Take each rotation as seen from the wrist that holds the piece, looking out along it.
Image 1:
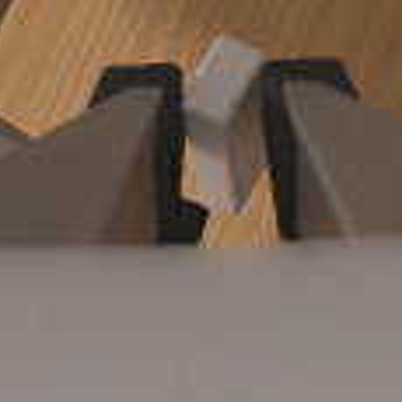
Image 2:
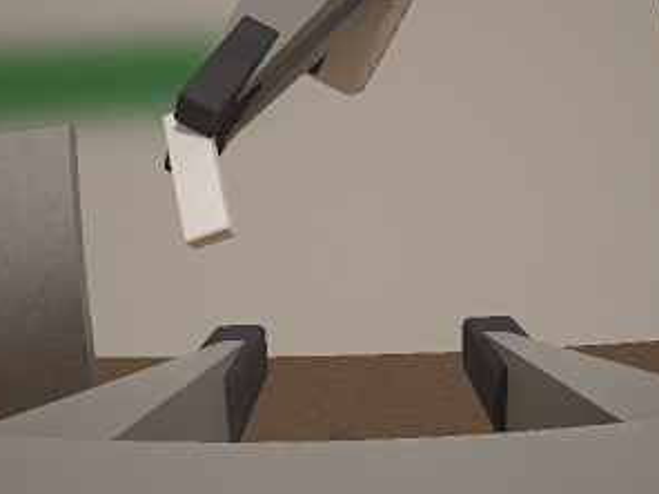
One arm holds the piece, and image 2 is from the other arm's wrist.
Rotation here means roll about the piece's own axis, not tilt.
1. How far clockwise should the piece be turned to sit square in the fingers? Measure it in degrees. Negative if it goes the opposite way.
-30
